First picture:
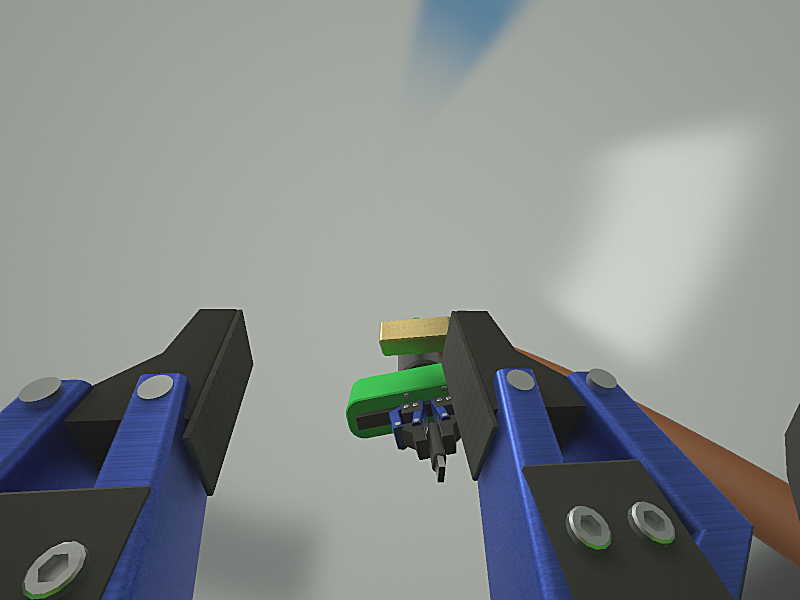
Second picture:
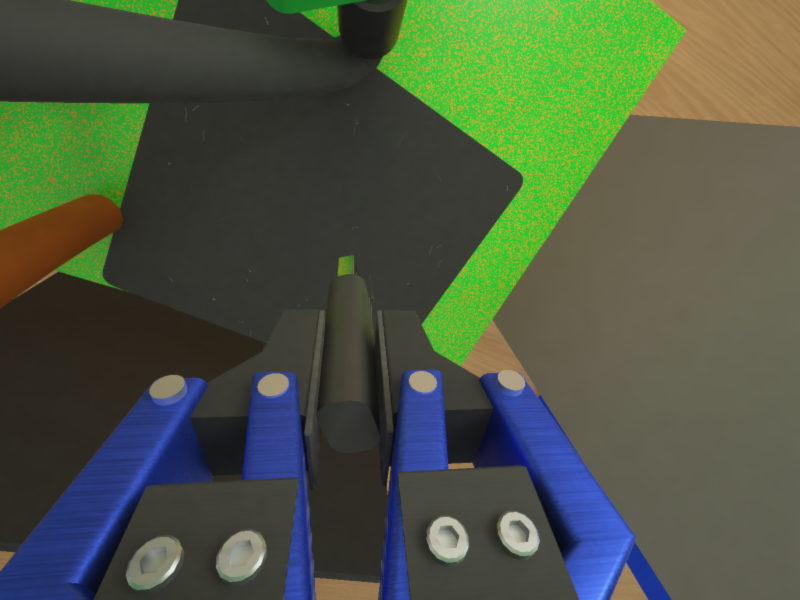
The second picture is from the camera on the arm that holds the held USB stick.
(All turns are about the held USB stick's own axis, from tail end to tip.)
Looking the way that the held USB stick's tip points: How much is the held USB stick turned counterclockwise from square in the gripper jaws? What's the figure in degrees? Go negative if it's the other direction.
15.5
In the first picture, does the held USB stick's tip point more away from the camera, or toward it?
toward
